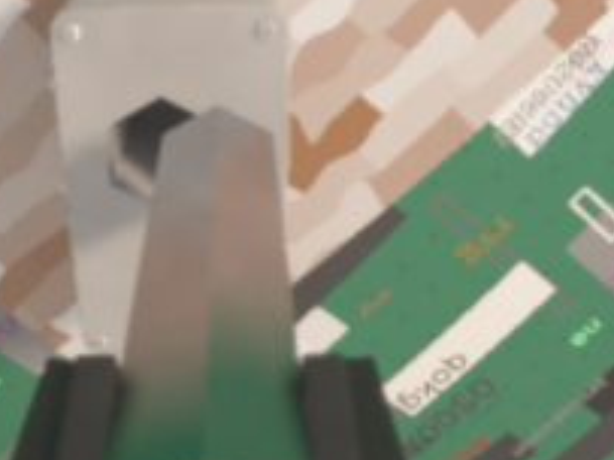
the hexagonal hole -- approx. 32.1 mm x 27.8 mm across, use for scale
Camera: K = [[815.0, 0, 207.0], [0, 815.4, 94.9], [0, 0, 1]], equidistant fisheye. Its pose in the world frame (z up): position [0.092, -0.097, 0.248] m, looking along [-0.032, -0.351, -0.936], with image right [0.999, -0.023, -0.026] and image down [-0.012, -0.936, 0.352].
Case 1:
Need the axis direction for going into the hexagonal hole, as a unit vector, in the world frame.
[0.00, 0.00, -1.00]
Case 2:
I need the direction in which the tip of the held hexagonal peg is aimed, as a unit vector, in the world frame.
[0.00, 0.00, -1.00]
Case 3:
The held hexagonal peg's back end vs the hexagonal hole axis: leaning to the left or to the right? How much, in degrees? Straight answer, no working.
0.0°
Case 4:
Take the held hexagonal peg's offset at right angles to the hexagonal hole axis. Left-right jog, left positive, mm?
13.1 mm
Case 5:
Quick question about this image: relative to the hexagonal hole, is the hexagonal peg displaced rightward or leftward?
It's displaced rightward.
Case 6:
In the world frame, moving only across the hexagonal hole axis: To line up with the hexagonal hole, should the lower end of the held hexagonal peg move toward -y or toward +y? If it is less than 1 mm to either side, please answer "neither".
-y
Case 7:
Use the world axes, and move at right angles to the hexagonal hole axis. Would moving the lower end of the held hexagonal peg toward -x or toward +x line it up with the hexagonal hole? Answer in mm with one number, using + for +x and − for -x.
-14.0
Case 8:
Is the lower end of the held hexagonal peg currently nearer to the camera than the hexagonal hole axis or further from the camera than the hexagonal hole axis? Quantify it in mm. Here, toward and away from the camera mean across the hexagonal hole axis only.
Nearer, 7.6 mm
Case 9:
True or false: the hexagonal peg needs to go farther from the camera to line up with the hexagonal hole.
True
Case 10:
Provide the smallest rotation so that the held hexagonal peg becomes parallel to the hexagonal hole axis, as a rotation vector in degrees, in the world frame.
[0, 0, 0]
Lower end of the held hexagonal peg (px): (218,162)
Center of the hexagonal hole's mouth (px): (163,156)
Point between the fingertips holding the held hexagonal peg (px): (210,390)
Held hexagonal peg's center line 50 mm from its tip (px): (214,286)
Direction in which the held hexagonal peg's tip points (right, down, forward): [0.03, -0.35, 0.94]
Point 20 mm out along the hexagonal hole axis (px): (156,193)
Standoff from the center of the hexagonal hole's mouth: 16.0 mm
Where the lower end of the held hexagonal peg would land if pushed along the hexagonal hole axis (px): (219,134)
